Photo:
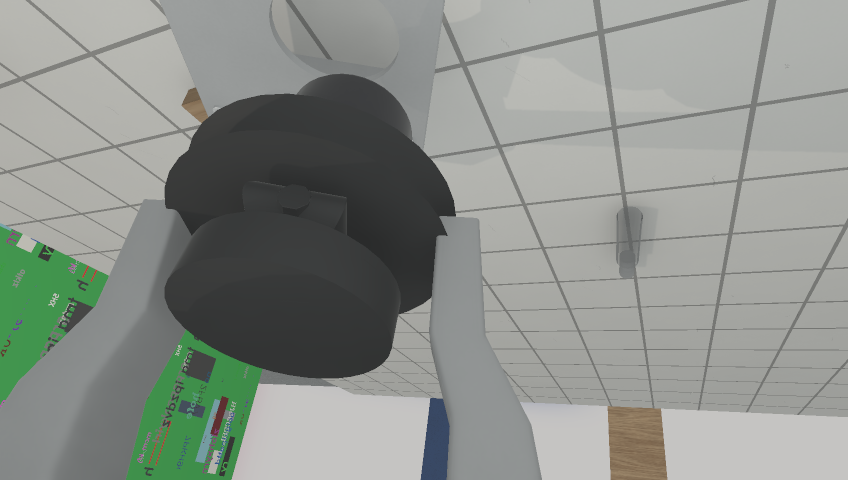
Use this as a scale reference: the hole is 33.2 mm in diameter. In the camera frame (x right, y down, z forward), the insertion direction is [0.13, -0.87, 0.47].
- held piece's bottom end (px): x=352, y=125
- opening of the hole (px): x=334, y=35
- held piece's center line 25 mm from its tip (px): x=328, y=194
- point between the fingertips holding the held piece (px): x=316, y=227
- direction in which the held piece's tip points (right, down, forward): [0.13, -0.76, 0.64]
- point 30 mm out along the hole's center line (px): x=306, y=125
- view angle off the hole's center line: 43 deg
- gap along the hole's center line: 19.6 mm
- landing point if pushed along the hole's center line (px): x=366, y=70
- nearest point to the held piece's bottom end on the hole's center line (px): x=317, y=92

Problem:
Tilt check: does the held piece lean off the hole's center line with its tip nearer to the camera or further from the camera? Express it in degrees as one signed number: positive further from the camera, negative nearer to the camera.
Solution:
11

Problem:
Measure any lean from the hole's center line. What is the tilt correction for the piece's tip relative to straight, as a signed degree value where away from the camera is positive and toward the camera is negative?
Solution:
-11°

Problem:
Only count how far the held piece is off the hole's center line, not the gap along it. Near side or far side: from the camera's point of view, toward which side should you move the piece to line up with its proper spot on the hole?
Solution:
Near side

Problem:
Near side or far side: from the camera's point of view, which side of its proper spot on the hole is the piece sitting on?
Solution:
Far side

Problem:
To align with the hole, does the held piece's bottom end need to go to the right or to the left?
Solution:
left

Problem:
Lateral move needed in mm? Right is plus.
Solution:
-10.3 mm

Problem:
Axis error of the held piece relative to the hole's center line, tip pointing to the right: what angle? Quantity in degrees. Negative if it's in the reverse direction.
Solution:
4

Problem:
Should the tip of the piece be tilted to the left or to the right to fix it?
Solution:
The tip should be tilted to the left.
